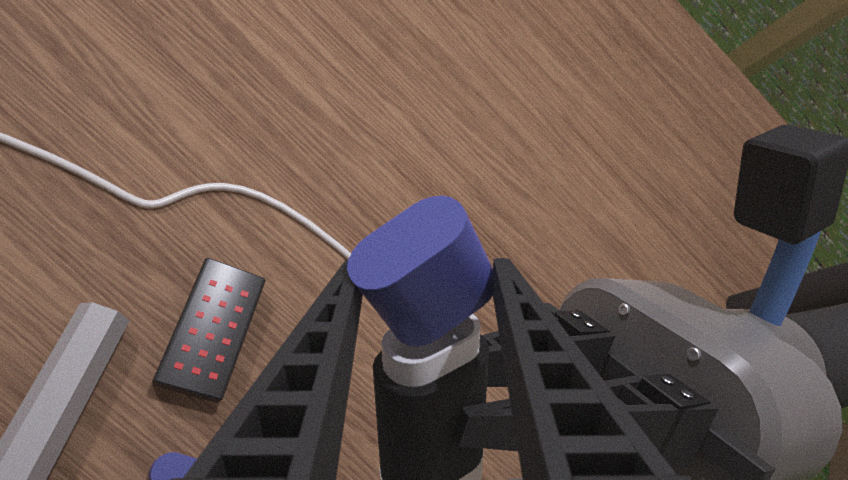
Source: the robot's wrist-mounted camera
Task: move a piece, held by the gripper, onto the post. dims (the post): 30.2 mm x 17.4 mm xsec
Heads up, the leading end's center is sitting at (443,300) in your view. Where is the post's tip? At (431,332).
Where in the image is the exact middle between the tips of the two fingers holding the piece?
(427,274)
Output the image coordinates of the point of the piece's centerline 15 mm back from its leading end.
(423,268)
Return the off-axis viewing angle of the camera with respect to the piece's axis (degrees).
42
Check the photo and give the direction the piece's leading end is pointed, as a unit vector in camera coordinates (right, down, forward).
[0.37, 0.65, 0.67]
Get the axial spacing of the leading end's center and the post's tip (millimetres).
7.9
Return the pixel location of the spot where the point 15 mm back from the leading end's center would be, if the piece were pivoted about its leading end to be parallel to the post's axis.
(443,256)
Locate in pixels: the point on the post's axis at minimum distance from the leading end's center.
(431,310)
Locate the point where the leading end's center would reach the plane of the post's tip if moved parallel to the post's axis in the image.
(442,322)
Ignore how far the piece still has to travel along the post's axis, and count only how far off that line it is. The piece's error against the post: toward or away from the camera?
Away
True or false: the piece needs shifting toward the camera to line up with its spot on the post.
True
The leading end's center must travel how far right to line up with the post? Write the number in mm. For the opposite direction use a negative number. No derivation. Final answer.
-3.2
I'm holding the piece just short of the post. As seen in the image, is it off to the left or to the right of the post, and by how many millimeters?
To the right, 3.2 mm
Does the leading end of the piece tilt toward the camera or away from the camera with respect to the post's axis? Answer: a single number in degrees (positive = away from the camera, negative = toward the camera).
+17
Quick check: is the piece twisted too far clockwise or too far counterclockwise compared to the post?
clockwise
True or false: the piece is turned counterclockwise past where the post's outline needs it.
False
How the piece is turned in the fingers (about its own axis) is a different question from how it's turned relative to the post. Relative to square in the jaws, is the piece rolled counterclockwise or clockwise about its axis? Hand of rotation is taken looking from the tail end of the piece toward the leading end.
counterclockwise
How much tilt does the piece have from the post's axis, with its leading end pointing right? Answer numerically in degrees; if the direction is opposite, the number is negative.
+21
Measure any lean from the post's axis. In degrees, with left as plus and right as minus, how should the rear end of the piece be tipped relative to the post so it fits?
-21°
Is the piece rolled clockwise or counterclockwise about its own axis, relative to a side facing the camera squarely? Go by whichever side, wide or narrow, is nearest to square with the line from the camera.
counterclockwise
